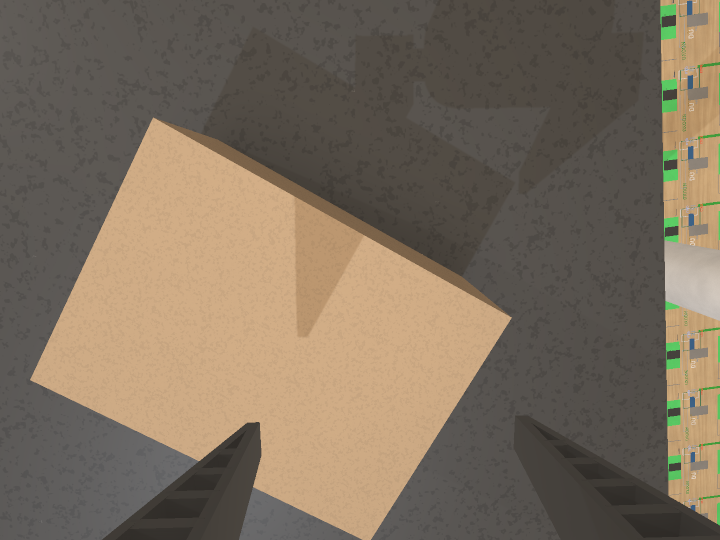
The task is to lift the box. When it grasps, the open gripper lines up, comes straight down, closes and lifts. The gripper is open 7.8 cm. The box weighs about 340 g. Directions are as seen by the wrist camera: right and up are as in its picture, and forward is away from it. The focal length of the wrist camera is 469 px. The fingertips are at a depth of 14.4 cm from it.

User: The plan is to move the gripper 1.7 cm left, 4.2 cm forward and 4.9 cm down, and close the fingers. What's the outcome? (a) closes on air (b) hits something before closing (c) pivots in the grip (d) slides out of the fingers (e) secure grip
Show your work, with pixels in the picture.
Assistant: Open fingertips: [239, 525] and [436, 519]
Their height above the table: 8.8 cm
Way in: clear.
Between the pads: nothing. They close 0.7 cm short of it.
Answer: a

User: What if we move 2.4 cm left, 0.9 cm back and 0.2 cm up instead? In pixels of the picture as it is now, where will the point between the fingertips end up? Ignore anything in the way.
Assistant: [308, 440]

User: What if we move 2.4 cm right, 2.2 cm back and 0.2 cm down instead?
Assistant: [484, 474]

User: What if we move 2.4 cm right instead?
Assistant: [464, 435]

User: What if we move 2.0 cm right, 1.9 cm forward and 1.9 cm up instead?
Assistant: [441, 361]
